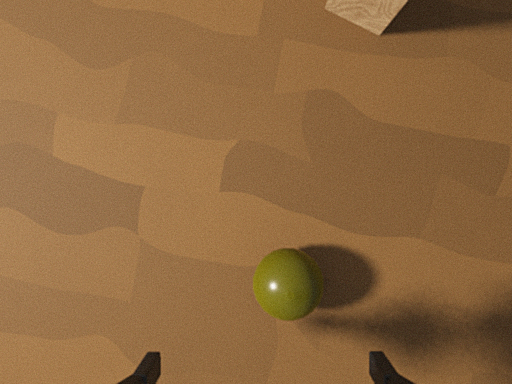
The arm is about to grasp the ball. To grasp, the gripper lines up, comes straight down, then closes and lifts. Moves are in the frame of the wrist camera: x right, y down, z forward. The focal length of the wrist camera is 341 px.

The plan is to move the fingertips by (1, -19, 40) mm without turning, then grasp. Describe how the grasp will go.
It's held firmly, and lifts cleanly.
